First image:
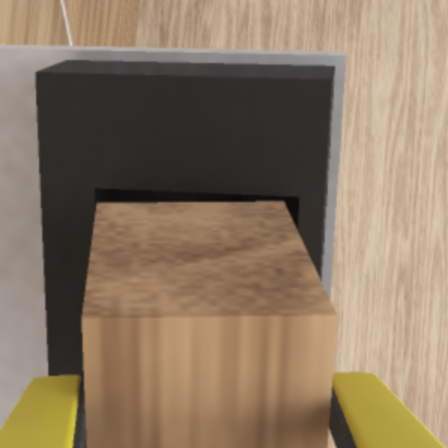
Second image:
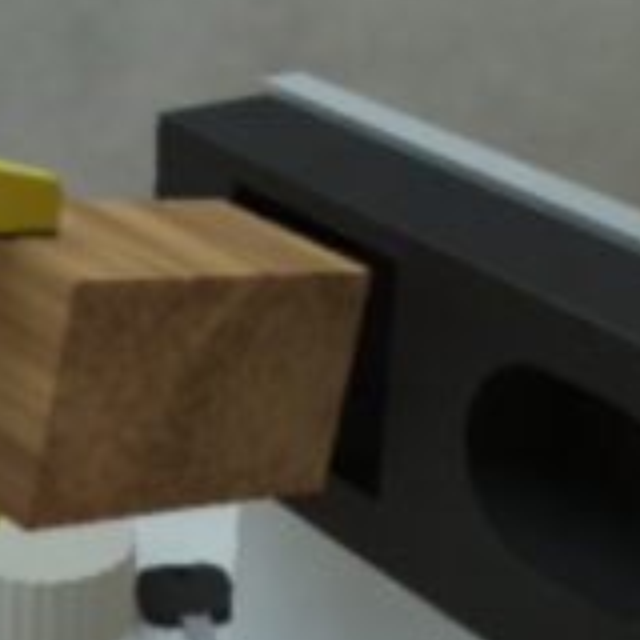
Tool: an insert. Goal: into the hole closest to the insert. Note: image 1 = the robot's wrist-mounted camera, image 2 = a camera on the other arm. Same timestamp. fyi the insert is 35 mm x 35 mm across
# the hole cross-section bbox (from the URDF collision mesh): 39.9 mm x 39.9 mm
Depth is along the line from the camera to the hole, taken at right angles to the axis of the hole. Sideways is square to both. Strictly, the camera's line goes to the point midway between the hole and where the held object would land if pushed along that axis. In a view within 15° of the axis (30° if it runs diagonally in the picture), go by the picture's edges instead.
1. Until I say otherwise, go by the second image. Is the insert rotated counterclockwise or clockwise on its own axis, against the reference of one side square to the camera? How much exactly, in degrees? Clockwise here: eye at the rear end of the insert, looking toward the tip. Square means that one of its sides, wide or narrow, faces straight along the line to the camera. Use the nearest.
23 deg clockwise

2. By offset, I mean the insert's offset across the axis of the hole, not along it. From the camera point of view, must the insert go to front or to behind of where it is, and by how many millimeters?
To front, 2 mm

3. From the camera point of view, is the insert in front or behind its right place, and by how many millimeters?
Behind, 2 mm

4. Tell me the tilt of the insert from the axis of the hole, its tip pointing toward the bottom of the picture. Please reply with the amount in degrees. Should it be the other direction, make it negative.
8

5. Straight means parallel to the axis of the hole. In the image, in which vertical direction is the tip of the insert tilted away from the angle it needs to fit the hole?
Down

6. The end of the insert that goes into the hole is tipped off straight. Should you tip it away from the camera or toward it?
toward

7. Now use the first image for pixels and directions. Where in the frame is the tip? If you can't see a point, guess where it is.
(189, 289)

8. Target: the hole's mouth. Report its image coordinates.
(194, 290)

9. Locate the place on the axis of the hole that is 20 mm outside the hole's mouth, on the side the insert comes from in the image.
(178, 324)

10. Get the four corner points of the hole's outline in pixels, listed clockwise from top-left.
(94, 188), (299, 196), (289, 388), (99, 374)

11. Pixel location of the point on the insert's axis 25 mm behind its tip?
(196, 342)

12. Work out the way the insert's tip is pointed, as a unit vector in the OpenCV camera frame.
[-0.03, -0.41, 0.91]

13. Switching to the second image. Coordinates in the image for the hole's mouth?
(304, 337)

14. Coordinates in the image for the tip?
(269, 341)

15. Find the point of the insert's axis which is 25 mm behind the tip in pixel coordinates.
(144, 349)

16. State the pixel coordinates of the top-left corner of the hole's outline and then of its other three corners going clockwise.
(233, 179), (398, 260), (378, 504), (222, 405)

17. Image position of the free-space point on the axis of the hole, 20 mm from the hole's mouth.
(200, 366)

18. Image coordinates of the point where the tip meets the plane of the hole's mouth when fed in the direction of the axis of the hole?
(296, 334)

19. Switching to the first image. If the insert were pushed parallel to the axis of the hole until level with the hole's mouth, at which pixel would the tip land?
(193, 280)

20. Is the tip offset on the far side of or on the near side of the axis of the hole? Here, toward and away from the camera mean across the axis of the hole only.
Near side

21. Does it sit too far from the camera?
No.
